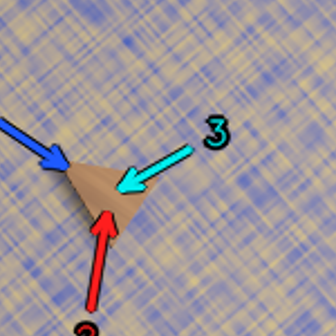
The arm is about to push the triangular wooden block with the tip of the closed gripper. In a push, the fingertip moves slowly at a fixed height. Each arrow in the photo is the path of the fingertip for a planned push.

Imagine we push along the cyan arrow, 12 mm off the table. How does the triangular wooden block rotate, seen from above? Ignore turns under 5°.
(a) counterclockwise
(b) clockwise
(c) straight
b
